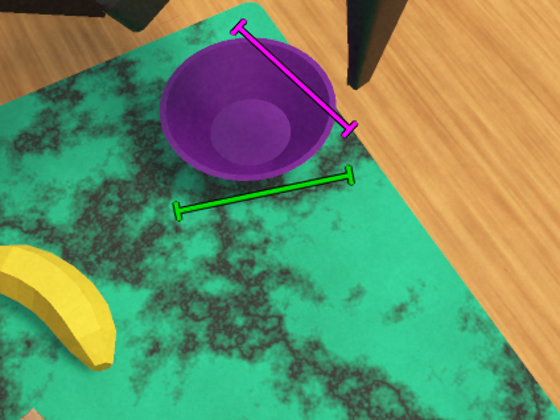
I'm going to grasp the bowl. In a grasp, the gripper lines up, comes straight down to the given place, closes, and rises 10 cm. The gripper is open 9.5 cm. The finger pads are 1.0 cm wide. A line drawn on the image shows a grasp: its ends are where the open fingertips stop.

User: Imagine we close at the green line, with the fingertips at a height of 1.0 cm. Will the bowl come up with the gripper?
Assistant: No
